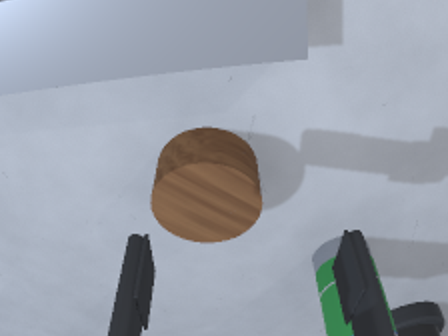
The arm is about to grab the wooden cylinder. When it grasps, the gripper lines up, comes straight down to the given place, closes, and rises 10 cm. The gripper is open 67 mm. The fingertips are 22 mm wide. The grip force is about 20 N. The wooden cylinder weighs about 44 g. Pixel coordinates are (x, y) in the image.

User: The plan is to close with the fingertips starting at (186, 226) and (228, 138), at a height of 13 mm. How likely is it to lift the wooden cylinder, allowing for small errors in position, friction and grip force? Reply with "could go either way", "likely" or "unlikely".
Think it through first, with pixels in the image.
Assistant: Way in: clear.
The fingers overlap it by 17 mm from their tips.
Width at the pads: 55 mm
Once gripped, the pads press on it head-on.
Weight: about 44 g
Center of mass: (207, 187), 0 mm horizontally from the middle of where it's gripped
The pads can hold that.
Answer: likely
